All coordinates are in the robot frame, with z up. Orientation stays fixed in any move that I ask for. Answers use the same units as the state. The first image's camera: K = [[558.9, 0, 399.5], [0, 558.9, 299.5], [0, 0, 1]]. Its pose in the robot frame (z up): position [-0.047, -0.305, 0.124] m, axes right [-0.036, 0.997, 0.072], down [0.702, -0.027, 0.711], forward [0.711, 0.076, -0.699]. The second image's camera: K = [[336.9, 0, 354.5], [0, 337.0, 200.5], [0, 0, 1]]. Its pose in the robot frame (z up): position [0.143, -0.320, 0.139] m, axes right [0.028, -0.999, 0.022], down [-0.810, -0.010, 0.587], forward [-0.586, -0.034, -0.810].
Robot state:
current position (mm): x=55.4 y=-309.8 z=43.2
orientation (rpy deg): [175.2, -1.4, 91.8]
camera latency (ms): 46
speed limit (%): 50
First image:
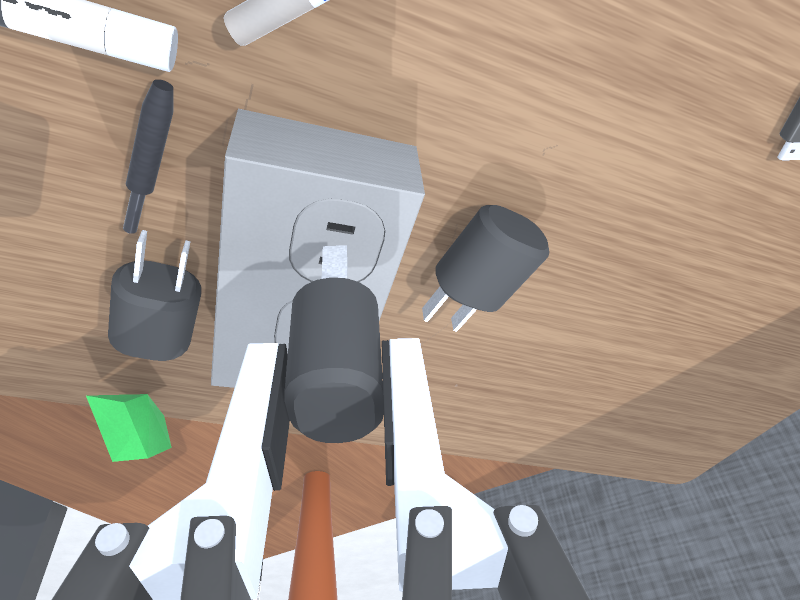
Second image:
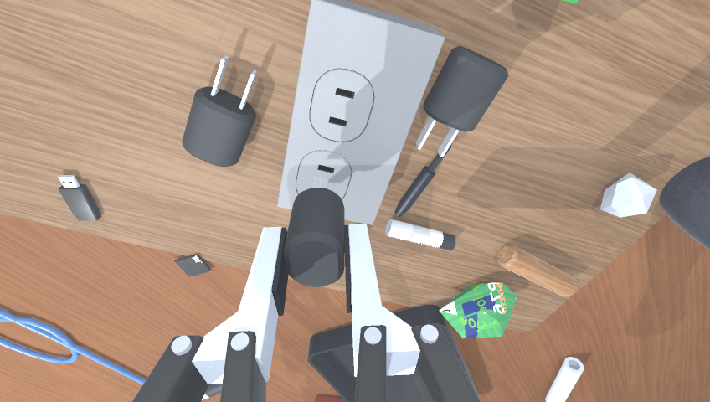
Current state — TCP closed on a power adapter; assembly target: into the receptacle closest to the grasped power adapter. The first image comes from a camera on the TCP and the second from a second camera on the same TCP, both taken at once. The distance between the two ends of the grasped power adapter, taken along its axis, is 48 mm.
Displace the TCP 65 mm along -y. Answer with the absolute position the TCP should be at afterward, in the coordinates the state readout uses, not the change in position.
x=55.4 y=-374.8 z=43.2
